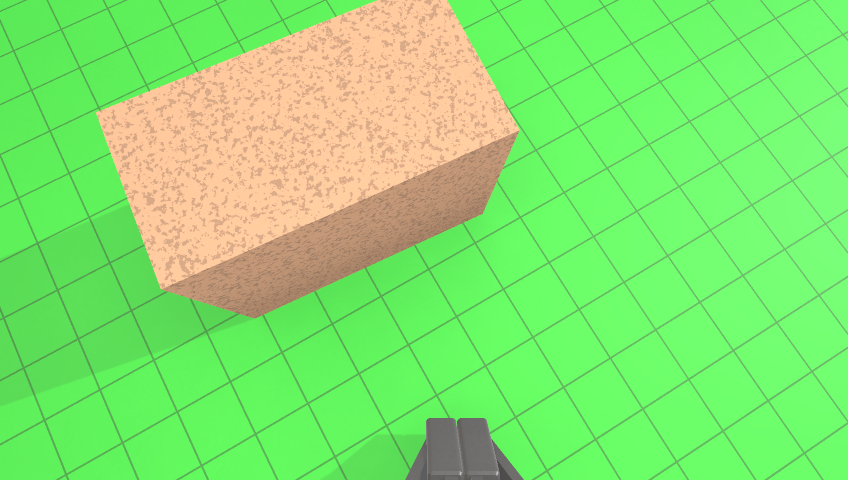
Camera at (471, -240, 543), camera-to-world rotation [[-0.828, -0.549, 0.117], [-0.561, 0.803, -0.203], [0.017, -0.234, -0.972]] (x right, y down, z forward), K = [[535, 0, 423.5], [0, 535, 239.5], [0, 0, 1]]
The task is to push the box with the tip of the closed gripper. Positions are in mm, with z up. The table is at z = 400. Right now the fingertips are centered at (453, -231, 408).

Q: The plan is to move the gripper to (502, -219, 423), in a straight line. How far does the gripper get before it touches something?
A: All the way

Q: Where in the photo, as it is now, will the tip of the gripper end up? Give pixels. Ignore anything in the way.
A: (242, 372)

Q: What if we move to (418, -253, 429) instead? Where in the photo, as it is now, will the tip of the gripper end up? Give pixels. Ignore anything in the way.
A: (669, 466)
